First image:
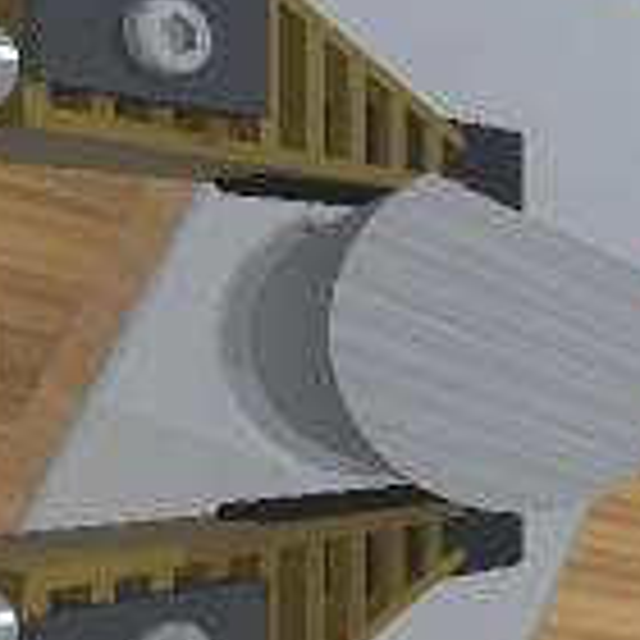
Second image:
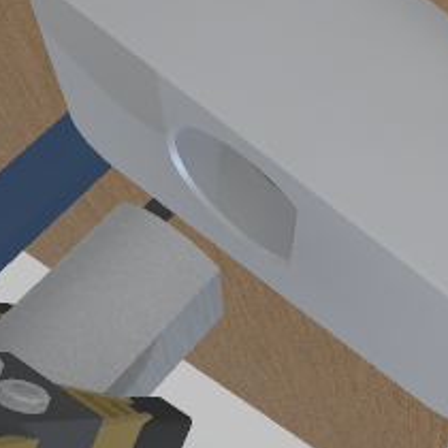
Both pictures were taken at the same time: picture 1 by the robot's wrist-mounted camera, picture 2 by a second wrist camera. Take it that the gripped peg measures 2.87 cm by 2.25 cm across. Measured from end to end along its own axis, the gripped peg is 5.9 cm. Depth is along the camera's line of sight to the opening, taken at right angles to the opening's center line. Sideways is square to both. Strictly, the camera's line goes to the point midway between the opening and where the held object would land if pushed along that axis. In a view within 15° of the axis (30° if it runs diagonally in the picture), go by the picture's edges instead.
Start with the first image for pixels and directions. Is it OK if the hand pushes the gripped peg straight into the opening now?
Yes. It's lined up and straight, so slide it straight in.
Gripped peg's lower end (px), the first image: [398, 337]
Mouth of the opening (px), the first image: [380, 342]
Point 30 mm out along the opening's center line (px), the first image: [429, 339]
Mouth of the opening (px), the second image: [244, 203]
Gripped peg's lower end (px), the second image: [184, 264]
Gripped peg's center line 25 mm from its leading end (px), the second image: [81, 371]
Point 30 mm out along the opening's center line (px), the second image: [129, 323]
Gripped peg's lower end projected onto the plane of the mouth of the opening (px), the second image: [244, 202]
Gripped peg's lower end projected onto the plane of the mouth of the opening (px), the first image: [374, 338]
